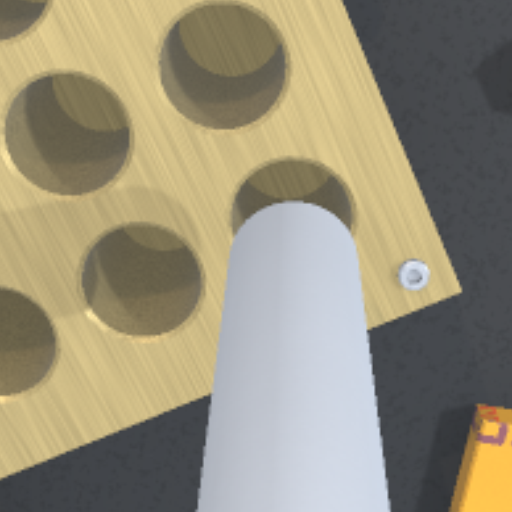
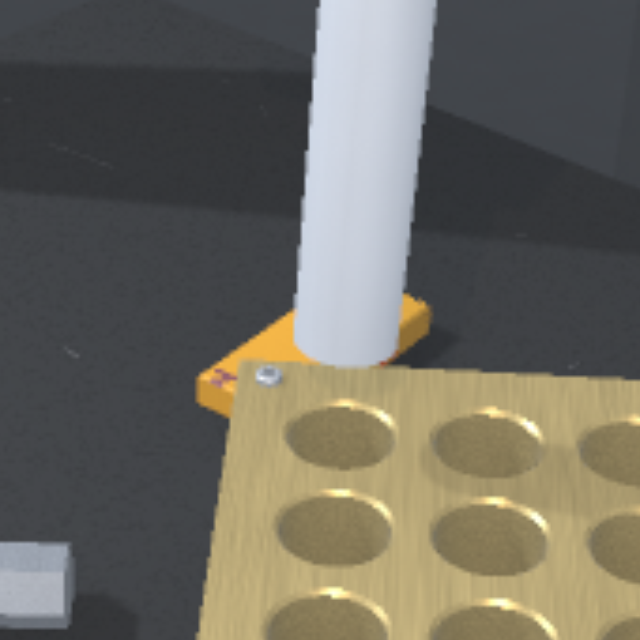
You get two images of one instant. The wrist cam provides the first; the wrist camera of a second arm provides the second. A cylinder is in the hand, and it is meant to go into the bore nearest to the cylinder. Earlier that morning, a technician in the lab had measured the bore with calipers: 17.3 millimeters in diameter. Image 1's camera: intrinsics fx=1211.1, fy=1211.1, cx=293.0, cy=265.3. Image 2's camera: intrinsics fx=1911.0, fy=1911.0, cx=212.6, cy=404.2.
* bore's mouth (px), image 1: (291, 220)
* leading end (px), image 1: (293, 262)
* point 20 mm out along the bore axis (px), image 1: (294, 268)
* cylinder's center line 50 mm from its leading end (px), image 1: (293, 481)
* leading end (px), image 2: (345, 339)
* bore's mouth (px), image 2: (341, 434)
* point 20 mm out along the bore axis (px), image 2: (346, 332)
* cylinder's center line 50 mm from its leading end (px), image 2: (374, 40)
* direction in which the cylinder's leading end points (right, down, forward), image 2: [-0.04, 0.83, 0.55]
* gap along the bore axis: 18.9 mm
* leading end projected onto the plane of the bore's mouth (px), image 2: (340, 435)
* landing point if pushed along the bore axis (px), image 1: (290, 217)
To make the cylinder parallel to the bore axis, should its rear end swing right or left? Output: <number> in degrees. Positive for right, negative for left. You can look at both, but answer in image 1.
1
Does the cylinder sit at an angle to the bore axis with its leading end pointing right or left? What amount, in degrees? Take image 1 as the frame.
right, 1 degree
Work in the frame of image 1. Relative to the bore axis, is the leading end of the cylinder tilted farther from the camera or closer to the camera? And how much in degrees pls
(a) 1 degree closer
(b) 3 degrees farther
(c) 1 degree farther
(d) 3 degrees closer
d
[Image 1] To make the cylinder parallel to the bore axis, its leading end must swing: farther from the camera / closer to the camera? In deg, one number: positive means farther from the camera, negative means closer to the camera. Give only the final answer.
3
